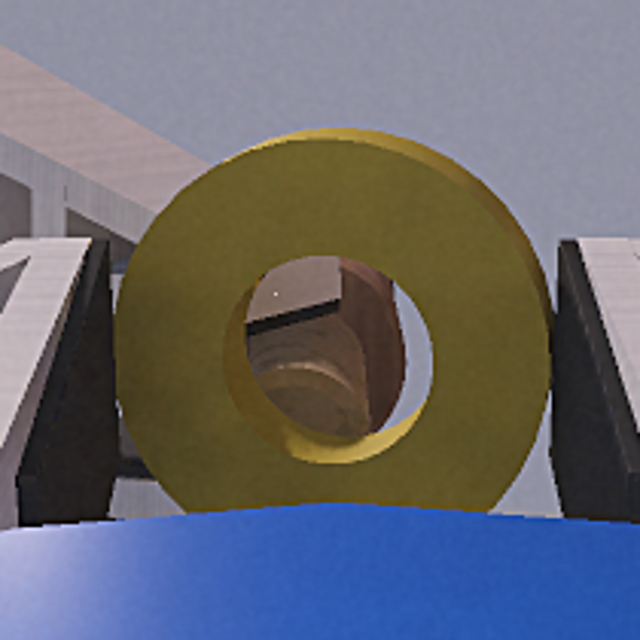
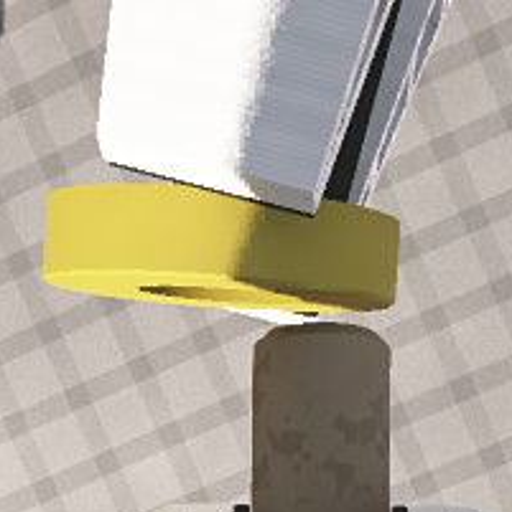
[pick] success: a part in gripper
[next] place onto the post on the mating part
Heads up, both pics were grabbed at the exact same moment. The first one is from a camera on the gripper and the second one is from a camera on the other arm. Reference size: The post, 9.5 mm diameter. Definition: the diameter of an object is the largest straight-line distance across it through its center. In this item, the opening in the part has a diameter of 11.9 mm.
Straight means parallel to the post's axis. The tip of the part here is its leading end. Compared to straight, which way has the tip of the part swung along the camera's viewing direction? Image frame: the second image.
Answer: Away from the camera
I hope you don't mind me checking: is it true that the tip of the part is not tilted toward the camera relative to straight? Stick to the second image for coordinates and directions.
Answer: Yes
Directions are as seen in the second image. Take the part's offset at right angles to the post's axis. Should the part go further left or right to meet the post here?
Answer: right
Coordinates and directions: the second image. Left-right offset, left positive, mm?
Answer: 7.1 mm
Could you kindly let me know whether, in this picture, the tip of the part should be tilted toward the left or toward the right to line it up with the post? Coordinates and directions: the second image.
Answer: The tip should be tilted toward the right.
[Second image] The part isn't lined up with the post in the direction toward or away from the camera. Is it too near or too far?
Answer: Too far
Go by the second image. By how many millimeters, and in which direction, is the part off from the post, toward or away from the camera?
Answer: 3.3 mm away from the camera
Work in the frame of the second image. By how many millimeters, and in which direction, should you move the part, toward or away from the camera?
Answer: 3.3 mm toward the camera
